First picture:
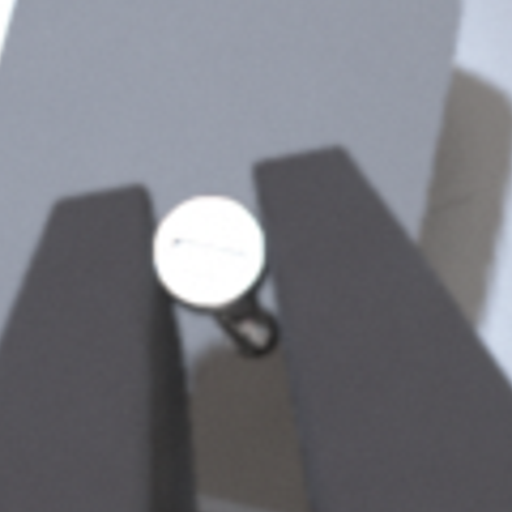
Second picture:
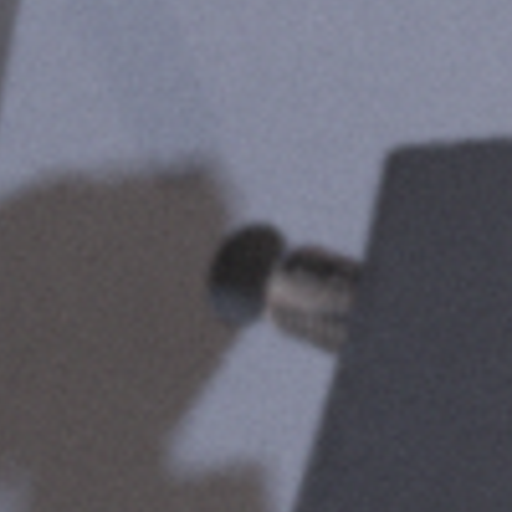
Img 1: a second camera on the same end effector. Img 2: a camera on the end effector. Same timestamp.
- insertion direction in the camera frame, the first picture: [0.16, 0.30, 0.94]
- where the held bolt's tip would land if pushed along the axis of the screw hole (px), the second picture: x=242, y=265
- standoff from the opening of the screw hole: 3.5 mm
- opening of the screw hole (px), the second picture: x=249, y=275
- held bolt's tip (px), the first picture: x=245, y=328
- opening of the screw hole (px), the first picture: x=254, y=331
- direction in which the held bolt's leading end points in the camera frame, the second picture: [-0.66, -0.22, 0.72]
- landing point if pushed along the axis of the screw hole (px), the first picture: x=248, y=336
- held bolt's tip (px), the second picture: x=298, y=289
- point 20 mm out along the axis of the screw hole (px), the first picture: x=238, y=278
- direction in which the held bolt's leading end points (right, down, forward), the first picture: [0.19, 0.29, 0.94]
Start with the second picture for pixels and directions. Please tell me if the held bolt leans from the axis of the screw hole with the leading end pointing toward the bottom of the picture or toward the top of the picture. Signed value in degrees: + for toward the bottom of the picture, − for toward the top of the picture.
1
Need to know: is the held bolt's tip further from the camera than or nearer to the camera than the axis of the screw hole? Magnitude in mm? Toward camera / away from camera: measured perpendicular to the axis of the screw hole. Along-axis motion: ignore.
nearer, 0.6 mm
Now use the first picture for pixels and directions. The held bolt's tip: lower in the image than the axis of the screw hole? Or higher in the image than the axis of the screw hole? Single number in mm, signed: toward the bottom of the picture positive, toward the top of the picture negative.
0.4
